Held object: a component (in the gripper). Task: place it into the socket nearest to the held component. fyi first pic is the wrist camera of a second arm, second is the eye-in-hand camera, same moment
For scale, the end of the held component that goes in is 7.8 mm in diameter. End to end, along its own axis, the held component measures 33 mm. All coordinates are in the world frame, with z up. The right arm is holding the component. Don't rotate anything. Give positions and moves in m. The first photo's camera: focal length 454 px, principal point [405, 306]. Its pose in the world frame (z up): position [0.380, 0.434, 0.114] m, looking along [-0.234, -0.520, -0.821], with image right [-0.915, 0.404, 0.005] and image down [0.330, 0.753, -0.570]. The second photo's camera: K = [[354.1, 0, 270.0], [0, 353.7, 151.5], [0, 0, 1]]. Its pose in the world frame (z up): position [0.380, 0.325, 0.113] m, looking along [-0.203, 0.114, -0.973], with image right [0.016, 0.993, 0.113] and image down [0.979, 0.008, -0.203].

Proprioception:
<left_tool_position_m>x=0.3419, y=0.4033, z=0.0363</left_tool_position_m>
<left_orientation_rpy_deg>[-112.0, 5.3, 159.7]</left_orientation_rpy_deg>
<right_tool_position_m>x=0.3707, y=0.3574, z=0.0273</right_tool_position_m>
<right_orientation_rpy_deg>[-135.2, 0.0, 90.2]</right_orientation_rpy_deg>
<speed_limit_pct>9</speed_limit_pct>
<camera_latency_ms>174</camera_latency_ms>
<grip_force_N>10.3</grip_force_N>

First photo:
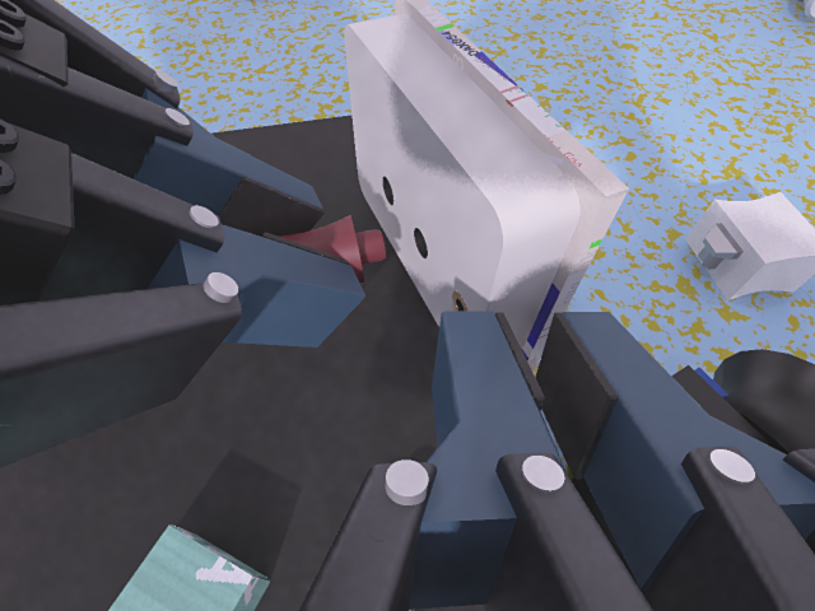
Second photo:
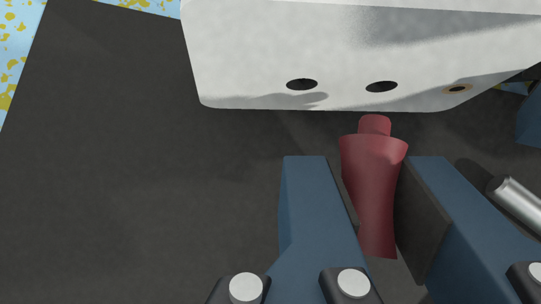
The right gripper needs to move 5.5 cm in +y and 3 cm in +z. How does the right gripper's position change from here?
x=0.0000, y=0.0550, z=0.0300
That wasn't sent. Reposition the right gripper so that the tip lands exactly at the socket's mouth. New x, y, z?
x=0.3617, y=0.3601, z=0.0264
